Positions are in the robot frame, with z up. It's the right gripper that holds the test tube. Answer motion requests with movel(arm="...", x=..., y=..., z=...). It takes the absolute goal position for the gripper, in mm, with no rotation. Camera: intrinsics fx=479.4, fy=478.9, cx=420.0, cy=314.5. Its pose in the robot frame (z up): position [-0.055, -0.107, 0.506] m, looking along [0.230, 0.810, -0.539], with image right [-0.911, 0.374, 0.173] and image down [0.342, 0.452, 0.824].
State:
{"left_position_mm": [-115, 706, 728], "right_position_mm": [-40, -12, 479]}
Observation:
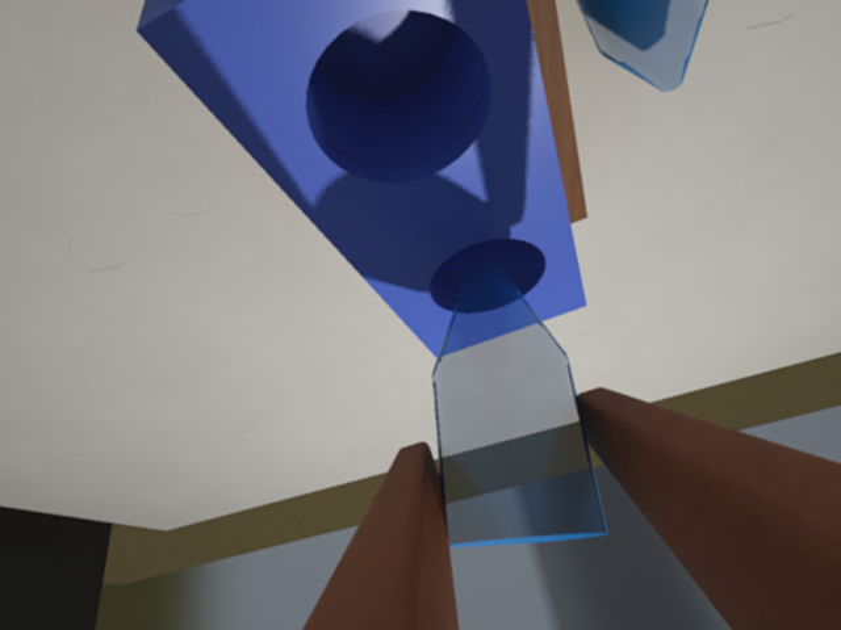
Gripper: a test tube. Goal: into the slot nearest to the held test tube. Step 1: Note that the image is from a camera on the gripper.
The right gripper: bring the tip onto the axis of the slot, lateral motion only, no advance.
movel(arm="right", x=-39, y=-6, z=479)
